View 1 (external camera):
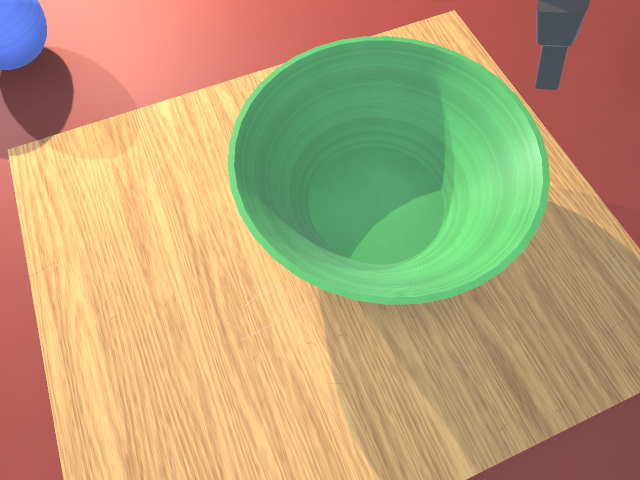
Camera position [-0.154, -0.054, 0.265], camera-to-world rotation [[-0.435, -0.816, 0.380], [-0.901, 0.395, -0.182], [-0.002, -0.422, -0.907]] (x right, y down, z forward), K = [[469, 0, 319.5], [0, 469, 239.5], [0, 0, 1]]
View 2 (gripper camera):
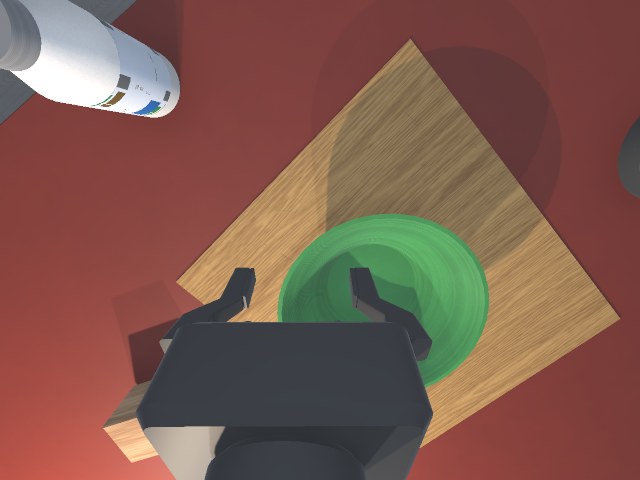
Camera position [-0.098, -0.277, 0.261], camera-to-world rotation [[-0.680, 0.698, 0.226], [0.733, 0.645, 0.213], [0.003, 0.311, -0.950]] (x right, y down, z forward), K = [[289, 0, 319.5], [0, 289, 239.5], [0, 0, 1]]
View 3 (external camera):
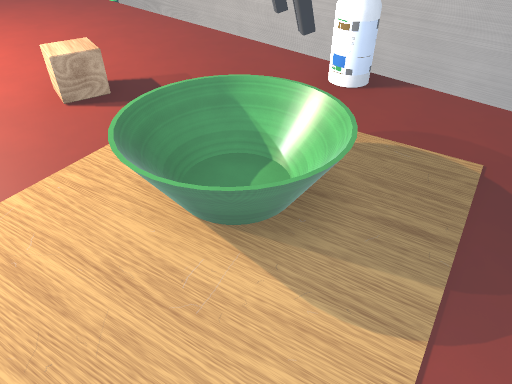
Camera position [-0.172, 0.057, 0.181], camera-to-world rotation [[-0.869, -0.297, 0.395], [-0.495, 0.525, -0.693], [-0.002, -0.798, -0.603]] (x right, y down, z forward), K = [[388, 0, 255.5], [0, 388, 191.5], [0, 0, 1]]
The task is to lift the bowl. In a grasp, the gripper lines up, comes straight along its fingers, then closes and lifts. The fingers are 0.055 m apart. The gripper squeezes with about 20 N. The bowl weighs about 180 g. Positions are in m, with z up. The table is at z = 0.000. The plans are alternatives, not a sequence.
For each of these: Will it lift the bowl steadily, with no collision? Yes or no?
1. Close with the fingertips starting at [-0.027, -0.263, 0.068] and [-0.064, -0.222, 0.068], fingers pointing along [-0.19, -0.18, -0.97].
No
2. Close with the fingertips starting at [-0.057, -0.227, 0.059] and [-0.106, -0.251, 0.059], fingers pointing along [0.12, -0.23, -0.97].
No
